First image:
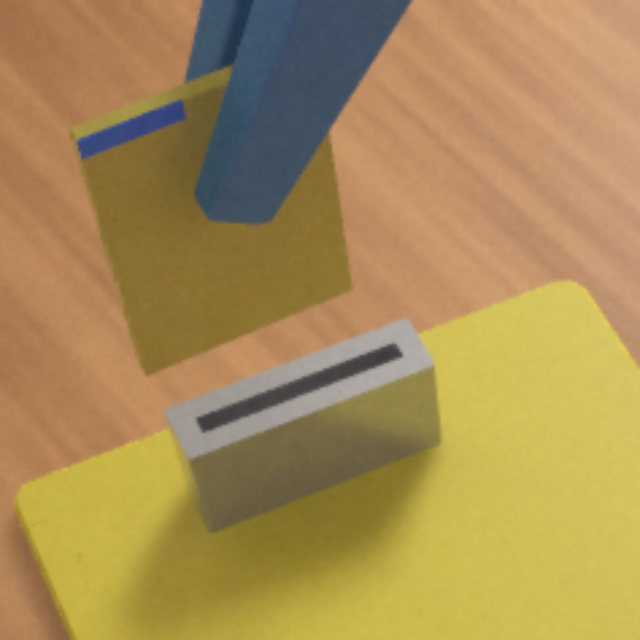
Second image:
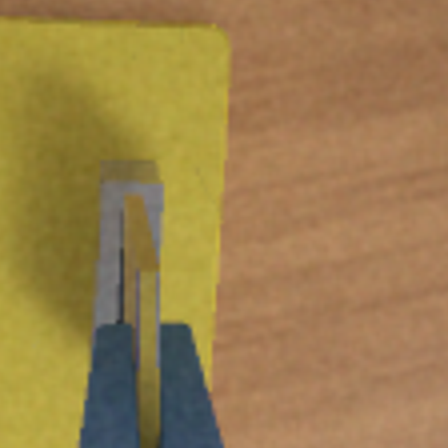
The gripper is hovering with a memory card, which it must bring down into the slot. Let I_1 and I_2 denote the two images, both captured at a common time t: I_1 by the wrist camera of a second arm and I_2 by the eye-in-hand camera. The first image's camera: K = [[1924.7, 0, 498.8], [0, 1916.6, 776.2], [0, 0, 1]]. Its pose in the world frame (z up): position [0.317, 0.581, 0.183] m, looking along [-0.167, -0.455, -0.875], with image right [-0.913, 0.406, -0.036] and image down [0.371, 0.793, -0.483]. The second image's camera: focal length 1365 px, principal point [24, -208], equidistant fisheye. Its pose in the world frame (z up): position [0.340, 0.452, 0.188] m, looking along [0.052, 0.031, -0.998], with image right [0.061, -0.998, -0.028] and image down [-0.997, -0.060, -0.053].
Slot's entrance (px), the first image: [300, 387]
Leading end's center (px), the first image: [246, 327]
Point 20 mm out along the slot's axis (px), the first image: [275, 258]
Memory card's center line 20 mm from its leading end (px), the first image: [215, 185]
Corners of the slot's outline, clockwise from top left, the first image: [194, 418], [395, 342], [403, 356], [202, 433]
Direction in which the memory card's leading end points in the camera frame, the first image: [0.04, 0.48, 0.87]
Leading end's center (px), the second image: [133, 287]
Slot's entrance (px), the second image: [127, 292]
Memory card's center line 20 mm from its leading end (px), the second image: [142, 343]
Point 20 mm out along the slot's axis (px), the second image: [135, 344]
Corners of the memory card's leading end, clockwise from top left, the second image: [124, 193], [141, 192], [141, 378], [124, 378]
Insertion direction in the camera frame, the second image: [0.03, 0.05, 1.00]
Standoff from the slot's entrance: 12.2 mm
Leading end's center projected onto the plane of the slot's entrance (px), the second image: [128, 259]
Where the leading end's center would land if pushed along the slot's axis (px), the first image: [263, 402]
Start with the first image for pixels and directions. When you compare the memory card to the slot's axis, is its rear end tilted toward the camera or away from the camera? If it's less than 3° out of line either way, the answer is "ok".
ok
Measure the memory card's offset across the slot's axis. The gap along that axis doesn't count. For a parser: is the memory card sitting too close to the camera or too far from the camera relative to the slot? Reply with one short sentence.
It is too close to the camera.
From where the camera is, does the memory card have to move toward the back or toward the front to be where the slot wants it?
back
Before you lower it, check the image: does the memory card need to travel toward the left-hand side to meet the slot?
No
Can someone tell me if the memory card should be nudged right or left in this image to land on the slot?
It should be nudged right.
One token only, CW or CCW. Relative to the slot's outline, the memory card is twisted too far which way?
CCW
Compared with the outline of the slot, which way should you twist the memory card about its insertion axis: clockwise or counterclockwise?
Twist it clockwise.
